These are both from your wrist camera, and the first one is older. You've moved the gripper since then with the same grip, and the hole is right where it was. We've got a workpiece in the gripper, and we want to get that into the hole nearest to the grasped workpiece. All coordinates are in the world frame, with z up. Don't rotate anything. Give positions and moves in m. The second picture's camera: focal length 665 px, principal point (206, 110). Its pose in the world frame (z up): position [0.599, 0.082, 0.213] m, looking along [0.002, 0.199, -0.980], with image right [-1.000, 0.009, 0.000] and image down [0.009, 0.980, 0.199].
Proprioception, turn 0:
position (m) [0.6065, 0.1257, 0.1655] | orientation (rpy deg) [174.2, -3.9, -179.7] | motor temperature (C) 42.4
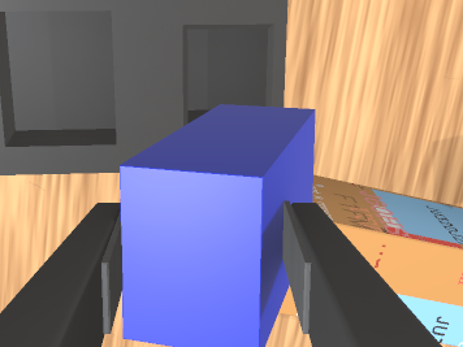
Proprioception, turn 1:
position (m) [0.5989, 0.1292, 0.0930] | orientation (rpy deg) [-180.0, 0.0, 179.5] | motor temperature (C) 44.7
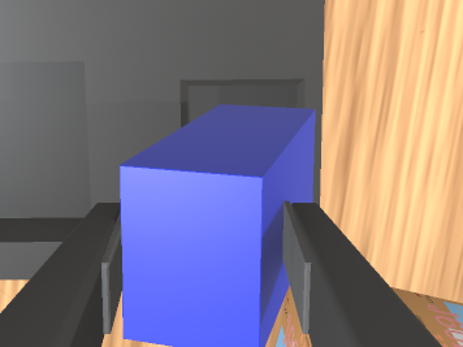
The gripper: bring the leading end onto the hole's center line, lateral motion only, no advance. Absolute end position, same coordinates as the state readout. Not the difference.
[0.6039, 0.1306, 0.0930]
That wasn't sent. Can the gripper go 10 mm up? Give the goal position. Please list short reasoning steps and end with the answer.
Now at [0.5989, 0.1292, 0.0930]
Move by [0.0000, 0.0000, 0.0100]
x: 0.5989 + 0.0000 = 0.5989
y: 0.1292 + 0.0000 = 0.1292
z: 0.0930 + 0.0100 = 0.1030
So: [0.5989, 0.1292, 0.1030]
